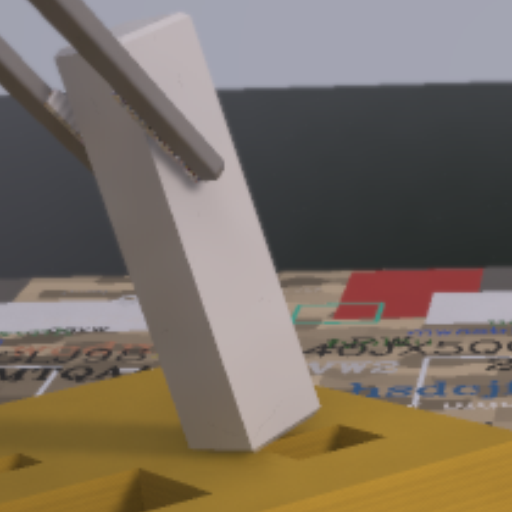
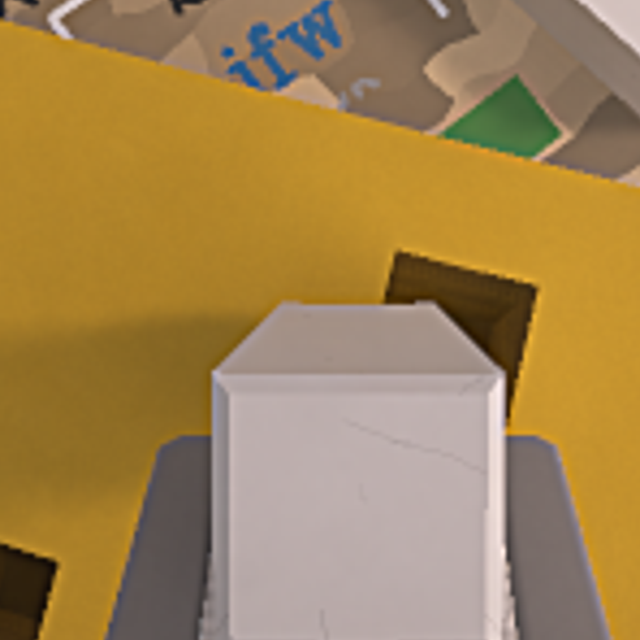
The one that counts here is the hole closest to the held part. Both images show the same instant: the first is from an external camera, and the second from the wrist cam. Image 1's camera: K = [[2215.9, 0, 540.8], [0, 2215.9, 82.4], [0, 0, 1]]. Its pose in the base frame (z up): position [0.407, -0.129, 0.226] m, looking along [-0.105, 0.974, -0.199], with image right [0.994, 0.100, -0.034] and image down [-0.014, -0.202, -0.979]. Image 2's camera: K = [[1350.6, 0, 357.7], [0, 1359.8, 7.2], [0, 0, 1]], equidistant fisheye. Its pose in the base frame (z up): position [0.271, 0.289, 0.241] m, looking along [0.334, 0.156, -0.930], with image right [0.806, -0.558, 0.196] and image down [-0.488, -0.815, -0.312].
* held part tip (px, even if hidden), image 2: (358, 378)
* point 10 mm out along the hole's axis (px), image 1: (312, 391)

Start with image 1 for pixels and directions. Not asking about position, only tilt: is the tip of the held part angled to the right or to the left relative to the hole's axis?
right

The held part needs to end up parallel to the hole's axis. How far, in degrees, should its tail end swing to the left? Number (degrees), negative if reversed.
-11
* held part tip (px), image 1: (257, 433)

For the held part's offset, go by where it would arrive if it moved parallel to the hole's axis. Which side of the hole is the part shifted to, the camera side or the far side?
The far side, 5.8 mm.
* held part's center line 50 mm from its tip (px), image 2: (358, 440)

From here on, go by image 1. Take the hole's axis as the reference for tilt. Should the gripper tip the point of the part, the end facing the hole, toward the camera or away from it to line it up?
Toward the camera

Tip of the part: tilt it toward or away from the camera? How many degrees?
Toward, 5°
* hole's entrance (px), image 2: (450, 339)
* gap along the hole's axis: 2.2 mm
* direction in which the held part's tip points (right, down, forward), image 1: [0.29, 0.94, 0.19]
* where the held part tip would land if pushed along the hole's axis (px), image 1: (258, 444)

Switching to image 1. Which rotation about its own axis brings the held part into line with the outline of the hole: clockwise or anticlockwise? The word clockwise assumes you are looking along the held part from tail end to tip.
clockwise

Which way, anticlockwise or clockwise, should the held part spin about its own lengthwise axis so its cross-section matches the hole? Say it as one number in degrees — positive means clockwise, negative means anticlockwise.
15
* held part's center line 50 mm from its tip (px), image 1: (176, 197)
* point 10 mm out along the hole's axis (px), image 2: (460, 330)
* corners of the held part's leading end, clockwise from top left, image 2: (291, 312), (424, 312), (424, 443), (292, 443)
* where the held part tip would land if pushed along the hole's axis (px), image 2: (357, 380)
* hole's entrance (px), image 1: (319, 441)
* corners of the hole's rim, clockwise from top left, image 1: (252, 446), (338, 424), (386, 436), (299, 460)

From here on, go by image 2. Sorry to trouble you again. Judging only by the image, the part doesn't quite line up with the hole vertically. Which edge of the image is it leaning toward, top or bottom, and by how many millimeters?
Bottom, 5.2 mm
